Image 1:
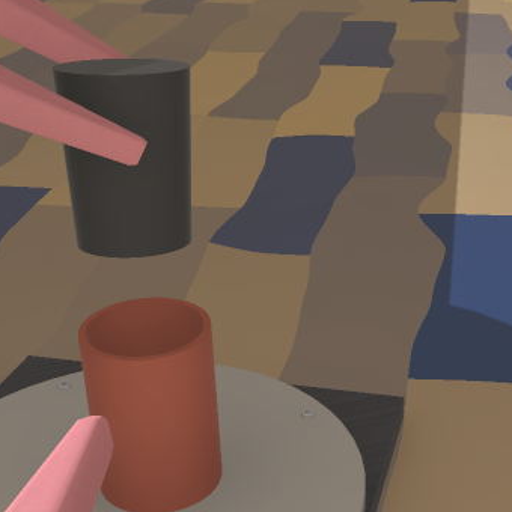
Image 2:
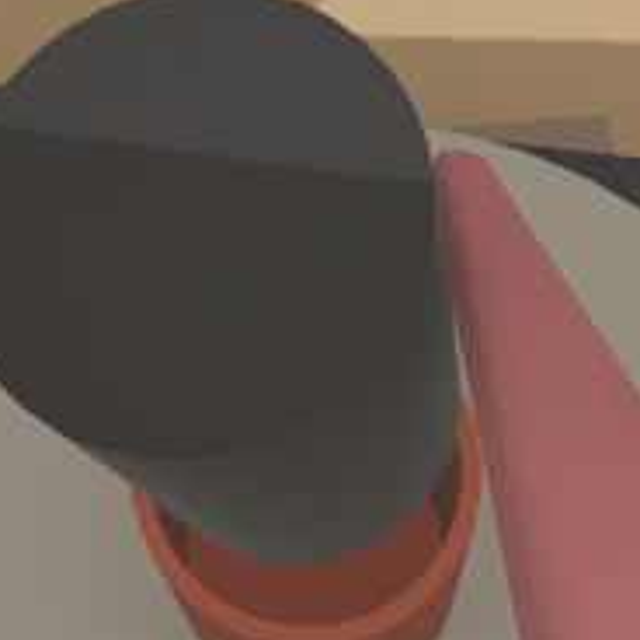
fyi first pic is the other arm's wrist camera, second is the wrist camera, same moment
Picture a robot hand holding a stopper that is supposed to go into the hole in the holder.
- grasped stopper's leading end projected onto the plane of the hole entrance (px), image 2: (303, 462)
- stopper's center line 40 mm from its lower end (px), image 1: (123, 86)
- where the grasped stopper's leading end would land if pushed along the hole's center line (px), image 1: (144, 327)

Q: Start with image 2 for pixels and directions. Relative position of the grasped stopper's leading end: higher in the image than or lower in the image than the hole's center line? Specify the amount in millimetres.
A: lower, 0.2 mm
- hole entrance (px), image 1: (145, 327)
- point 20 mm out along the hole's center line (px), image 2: (296, 407)
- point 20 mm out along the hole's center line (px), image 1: (138, 261)
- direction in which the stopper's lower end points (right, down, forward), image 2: [0.24, 0.47, 0.85]
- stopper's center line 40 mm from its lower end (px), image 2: (199, 232)
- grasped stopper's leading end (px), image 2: (294, 391)

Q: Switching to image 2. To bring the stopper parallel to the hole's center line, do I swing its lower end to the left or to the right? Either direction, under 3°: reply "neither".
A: left
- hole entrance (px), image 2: (303, 460)
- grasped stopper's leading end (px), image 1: (135, 241)
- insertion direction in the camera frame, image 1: [-0.01, 0.88, 0.47]
